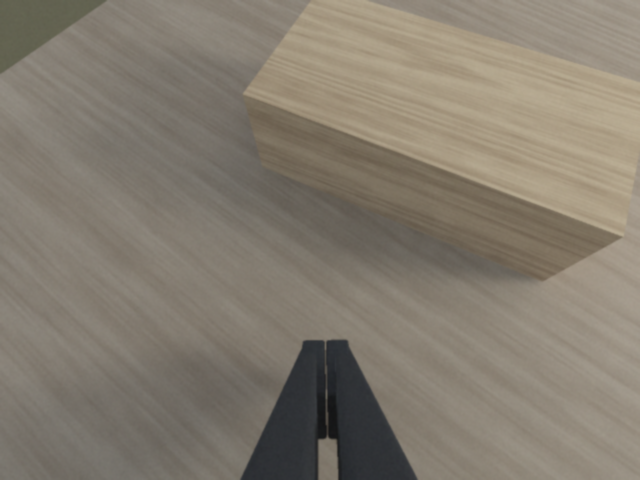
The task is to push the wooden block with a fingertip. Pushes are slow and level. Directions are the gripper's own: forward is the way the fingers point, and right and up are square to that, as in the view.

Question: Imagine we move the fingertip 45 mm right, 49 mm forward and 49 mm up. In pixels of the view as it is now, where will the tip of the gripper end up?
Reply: [445, 159]

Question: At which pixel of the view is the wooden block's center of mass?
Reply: [429, 132]

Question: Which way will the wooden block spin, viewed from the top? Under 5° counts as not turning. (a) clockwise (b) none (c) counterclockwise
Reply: c

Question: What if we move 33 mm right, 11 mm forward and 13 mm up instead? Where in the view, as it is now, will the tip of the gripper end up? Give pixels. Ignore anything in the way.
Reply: [432, 300]
